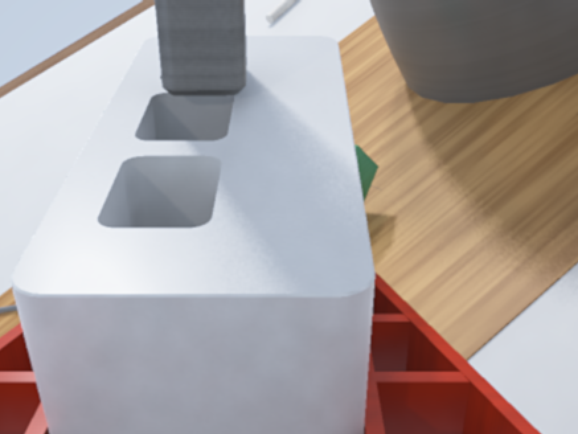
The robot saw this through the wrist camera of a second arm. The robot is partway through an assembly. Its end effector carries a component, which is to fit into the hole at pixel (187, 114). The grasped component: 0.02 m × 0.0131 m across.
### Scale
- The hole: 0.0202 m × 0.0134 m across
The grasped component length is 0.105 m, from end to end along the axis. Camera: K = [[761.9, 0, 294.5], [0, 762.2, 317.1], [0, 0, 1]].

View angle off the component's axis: 75 degrees
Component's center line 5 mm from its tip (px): [205, 49]
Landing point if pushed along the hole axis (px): [207, 84]
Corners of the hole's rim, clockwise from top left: [153, 92], [235, 92], [226, 141], [131, 141]
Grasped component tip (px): [207, 80]
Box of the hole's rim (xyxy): [131, 92, 235, 141]
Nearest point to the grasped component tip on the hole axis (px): [186, 110]

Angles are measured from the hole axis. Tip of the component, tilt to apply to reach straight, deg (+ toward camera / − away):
-3°

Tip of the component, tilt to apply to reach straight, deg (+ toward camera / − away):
-3°

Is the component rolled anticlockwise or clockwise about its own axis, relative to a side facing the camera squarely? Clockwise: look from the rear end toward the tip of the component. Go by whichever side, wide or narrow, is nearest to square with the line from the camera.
Clockwise
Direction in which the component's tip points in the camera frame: [0.00, 0.85, 0.53]

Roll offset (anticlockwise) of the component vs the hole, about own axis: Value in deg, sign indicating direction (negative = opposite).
+2

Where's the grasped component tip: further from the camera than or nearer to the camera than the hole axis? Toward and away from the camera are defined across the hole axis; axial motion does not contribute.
Further
